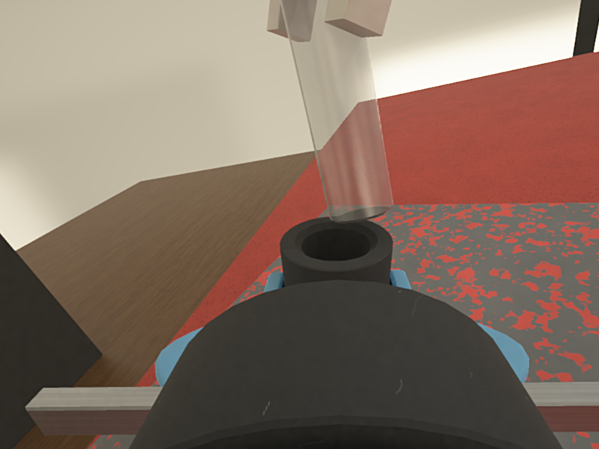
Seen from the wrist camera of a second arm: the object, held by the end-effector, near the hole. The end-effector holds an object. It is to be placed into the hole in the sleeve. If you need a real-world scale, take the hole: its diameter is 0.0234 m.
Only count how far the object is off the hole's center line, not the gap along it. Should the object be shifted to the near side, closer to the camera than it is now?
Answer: Yes
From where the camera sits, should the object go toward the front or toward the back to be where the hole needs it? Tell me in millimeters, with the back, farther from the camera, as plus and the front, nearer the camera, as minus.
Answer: -5.5 mm
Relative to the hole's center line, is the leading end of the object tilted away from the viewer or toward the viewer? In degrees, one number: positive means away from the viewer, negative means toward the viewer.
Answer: -12.2
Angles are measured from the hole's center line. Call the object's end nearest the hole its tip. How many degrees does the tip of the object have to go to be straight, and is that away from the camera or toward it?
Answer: 12.2°, away from the camera
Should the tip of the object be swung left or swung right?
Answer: It should be swung left.
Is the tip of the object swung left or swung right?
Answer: It's swung right.
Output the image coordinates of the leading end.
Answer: (361, 214)
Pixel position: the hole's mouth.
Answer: (336, 239)
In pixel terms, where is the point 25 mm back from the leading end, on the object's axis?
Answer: (346, 135)
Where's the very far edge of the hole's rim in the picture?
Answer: (337, 223)
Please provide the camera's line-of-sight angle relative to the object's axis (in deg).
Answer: 77.8°
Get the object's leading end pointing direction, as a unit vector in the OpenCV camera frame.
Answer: [0.23, 0.91, 0.35]
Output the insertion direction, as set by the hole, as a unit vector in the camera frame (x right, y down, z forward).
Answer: [0.03, 0.83, 0.56]
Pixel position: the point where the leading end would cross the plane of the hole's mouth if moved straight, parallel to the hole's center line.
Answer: (361, 231)
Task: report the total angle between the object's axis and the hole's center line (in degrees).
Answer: 17.1°
